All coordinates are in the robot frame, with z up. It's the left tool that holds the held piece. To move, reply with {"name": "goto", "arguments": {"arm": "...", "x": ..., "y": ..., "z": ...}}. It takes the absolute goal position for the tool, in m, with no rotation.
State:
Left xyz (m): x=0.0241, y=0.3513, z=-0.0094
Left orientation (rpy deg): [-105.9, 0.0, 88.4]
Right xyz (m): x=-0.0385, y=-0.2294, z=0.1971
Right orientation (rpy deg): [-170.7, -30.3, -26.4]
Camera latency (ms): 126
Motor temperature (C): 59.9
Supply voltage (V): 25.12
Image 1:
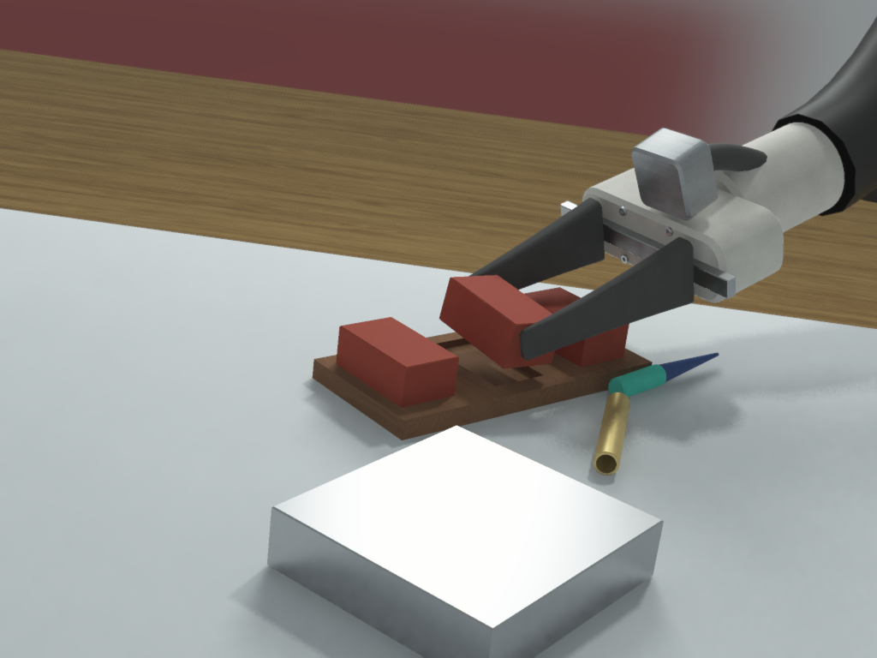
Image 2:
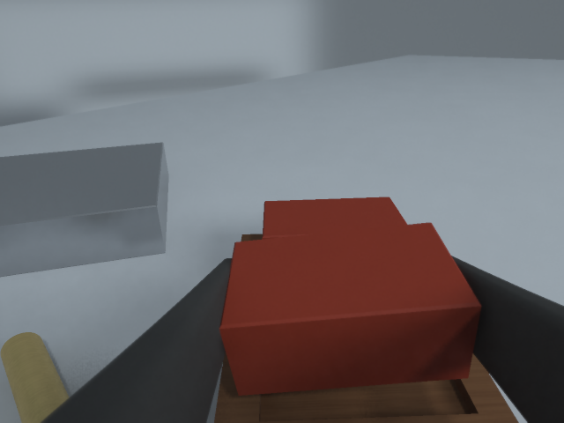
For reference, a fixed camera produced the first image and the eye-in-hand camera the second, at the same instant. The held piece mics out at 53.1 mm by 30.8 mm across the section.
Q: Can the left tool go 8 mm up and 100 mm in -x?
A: {"name": "goto", "arguments": {"arm": "left", "x": -0.0759, "y": 0.3513, "z": -0.0014}}

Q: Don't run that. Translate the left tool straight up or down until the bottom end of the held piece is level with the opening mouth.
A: {"name": "goto", "arguments": {"arm": "left", "x": 0.0241, "y": 0.3513, "z": -0.0210}}

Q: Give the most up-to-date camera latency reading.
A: 126 ms
